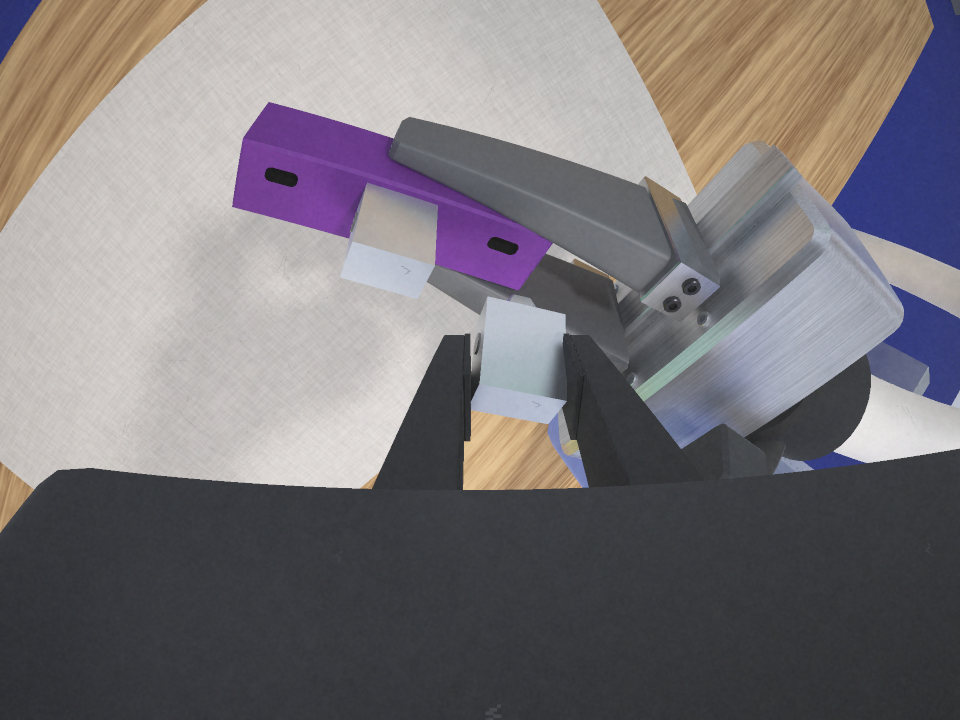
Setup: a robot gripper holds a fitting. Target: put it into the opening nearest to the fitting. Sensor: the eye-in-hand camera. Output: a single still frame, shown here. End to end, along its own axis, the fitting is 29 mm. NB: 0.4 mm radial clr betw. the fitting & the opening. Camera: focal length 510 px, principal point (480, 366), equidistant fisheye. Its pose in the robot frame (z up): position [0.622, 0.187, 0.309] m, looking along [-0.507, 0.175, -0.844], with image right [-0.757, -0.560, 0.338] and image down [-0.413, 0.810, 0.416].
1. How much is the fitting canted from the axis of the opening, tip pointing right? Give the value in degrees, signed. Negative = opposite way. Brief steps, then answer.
Tip at (520, 299)
20 mm back along its center line: (517, 368)
If it were straight, that would be at (528, 365)
The difference has a component of 10.7 px left
At about 4.59 px/mm, that's 10.7 / 4.59 = 2.3 mm
Its tail end leans asin(2.3 / 20) = 7° that way, so its tip points right
Answer: 7
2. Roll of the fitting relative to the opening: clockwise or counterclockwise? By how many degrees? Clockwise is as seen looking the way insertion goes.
11° counterclockwise
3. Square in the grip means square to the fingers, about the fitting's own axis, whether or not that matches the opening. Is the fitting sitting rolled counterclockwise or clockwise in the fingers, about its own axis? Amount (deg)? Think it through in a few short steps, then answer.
Across its tip, its midline runs from (510, 296) to (530, 301)
Square in the fingers, that would run from (510, 298) to (531, 299)
So it's rolled about 14° clockwise
Answer: 14° clockwise
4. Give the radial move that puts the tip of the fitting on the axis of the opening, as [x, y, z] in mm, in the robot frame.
[2.9, 1.2, -0.6]
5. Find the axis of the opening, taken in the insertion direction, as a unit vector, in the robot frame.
[0.05, -0.52, -0.85]
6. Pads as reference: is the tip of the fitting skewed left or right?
Right
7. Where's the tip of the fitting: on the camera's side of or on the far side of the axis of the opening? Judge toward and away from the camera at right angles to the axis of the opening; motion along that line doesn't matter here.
Far side
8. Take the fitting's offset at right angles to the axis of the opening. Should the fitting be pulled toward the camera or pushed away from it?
pulled
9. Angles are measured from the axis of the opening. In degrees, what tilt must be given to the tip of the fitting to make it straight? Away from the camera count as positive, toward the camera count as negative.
+3°
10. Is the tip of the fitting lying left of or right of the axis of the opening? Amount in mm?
3.0 mm right
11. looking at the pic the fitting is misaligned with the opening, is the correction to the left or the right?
to the left
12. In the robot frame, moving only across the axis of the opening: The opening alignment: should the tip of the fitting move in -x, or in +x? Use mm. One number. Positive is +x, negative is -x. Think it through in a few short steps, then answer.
Move right ≈ -3.0 mm, along [-0.67, -0.65, 0.36]
Move away from the camera ≈ -1.3 mm, along [-0.74, 0.55, -0.38]
x: -3.0 × -0.67 + -1.3 × -0.74 = 3.0 mm
Answer: 3.0
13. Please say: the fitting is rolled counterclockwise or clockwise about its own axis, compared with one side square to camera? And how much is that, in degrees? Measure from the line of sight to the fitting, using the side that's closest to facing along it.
16° clockwise
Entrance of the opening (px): (503, 246)
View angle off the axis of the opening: 40°
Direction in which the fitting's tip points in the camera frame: [0.08, -0.83, 0.55]
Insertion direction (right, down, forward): [-0.03, -0.80, 0.60]
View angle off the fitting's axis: 49°
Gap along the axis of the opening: 19.1 mm
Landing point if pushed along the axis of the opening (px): (514, 248)
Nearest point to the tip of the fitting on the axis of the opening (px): (507, 296)
